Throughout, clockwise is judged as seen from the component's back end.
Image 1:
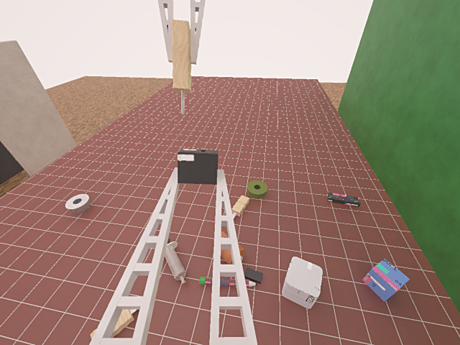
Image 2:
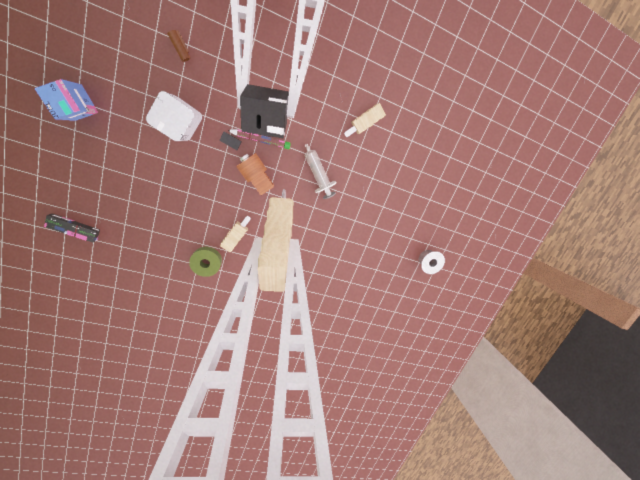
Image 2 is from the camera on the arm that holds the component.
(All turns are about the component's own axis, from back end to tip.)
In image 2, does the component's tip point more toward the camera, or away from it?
away
